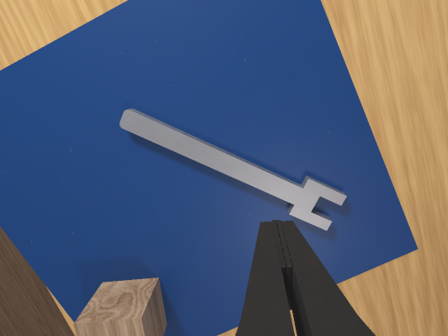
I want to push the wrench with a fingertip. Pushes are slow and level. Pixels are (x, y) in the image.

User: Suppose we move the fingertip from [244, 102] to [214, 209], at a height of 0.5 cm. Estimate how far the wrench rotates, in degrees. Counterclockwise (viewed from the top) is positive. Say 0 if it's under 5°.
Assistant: 36
